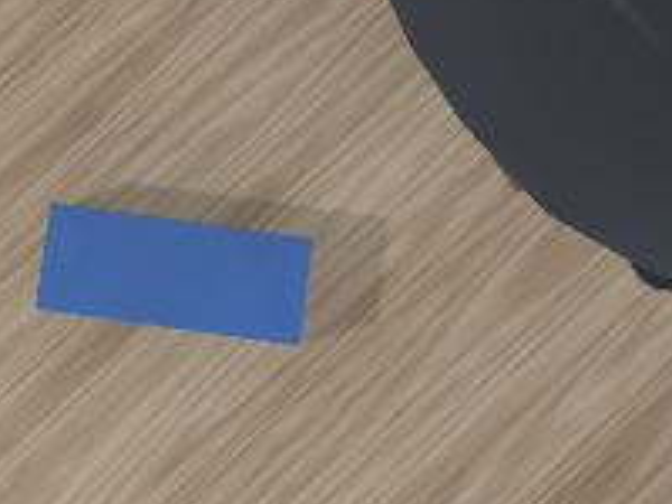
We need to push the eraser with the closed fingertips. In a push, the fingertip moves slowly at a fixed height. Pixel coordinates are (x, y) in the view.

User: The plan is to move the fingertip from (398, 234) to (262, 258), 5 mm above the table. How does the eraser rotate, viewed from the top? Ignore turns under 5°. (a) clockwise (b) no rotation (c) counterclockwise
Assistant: b
